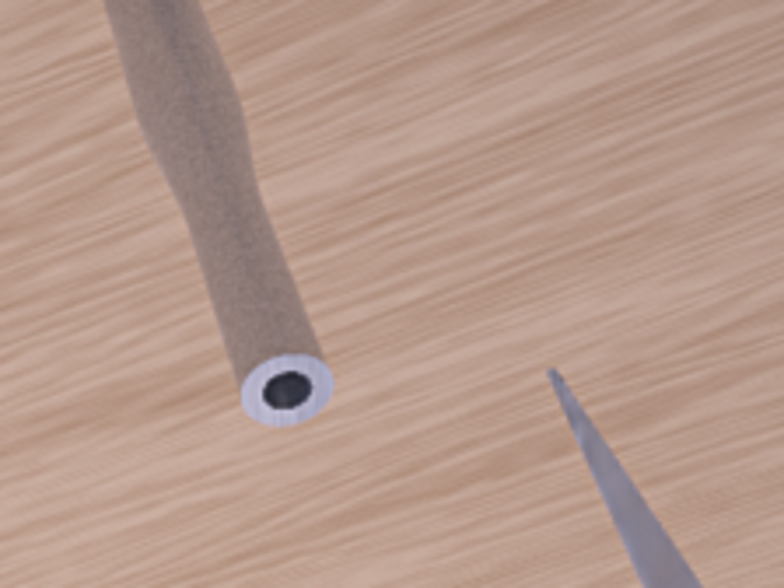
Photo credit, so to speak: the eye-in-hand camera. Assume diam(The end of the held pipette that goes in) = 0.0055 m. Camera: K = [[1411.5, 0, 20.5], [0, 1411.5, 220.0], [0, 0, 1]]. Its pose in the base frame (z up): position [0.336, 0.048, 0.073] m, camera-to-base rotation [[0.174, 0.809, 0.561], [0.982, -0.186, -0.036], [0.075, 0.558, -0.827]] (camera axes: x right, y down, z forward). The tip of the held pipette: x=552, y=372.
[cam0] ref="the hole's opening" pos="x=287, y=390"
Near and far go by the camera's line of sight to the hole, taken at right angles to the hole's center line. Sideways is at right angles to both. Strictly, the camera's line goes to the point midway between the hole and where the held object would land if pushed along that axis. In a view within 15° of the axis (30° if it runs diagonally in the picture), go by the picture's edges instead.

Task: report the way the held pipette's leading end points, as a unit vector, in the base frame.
[-0.04, 0.01, -1.00]
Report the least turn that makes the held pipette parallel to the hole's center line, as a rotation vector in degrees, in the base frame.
[0, -2, 0]
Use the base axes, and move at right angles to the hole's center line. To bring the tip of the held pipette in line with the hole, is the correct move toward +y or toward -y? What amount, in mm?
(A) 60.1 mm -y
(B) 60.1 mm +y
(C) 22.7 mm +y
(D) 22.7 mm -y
D
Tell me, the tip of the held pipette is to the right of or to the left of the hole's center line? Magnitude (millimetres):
26.6 mm right
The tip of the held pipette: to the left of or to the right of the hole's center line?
Right
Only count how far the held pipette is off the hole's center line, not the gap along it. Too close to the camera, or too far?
Too close.
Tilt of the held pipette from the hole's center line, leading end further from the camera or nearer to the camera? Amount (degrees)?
2 deg nearer
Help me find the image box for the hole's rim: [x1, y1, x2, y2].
[262, 371, 312, 410]
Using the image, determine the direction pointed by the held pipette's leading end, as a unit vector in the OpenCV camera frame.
[-0.07, -0.59, 0.80]
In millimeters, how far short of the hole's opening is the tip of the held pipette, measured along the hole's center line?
22.4 mm
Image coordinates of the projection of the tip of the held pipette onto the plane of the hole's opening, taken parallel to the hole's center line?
x=475, y=244
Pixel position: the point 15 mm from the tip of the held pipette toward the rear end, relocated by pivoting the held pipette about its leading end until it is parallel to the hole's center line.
x=615, y=478
